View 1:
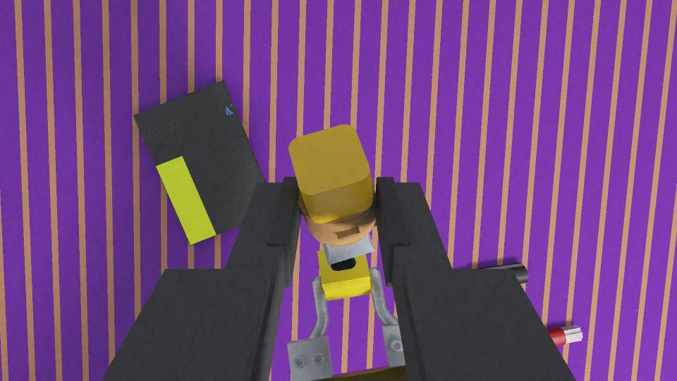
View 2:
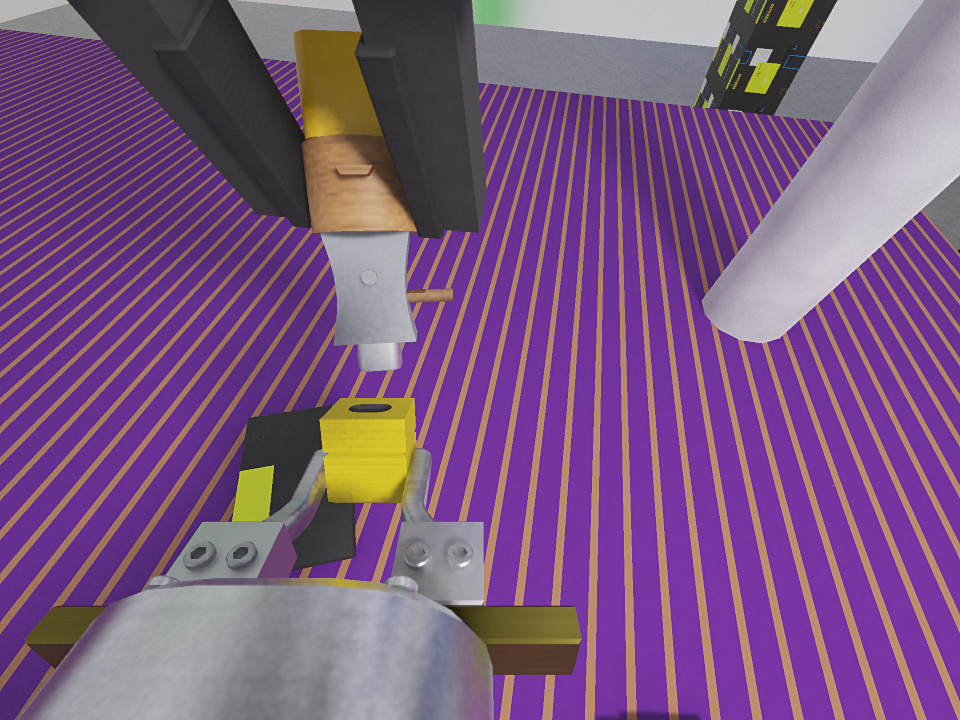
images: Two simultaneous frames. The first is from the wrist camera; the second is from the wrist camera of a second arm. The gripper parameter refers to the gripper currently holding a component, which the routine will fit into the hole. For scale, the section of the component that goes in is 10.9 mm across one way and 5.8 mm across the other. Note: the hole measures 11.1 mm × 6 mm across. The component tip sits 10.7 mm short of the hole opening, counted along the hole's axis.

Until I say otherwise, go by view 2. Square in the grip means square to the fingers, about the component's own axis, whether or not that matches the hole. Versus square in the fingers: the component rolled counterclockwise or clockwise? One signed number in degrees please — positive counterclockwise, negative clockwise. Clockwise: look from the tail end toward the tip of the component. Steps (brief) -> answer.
Across its tip, its midline runs from (360, 368) to (401, 366)
Square in the fingers, that would run from (362, 367) to (400, 368)
So it's rolled about 16° counterclockwise
So: 16

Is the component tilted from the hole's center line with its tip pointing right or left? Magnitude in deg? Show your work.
Tip at (381, 367)
50 mm back along its center line: (361, 151)
If it were straight, that would be at (367, 152)
The difference has a component of 6.1 px left
At about 4.66 px/mm, that's 6.1 / 4.66 = 1.3 mm
Its tail end leans asin(1.3 / 50) = 1° that way, so its tip points right
So: 1 deg right

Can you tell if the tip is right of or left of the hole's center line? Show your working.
Tip at (381, 367), hole at (370, 408)
Gap along the axis ≈ 10.7 mm
Pushed straight in, it lands at (383, 407)
Its miss has a component of 13.2 px right
Scale that way ≈ 3.96 px/mm
Offset = 13.2 / 3.96 = 3.3 mm
So: Right

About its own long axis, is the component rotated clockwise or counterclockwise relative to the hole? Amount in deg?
7 deg counterclockwise

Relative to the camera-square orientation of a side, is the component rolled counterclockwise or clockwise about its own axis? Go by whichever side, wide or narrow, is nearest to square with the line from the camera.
Clockwise
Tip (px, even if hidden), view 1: (348, 251)
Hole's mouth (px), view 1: (343, 263)
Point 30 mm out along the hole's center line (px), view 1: (336, 232)
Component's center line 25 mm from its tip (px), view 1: (343, 224)
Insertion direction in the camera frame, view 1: [0.09, 0.51, 0.85]
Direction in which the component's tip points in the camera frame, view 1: [0.10, 0.49, 0.86]
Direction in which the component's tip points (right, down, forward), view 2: [0.02, 0.96, 0.26]
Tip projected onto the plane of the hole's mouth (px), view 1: (350, 261)

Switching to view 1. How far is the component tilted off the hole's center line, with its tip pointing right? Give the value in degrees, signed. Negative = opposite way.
1

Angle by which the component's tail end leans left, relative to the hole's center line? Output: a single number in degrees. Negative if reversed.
1
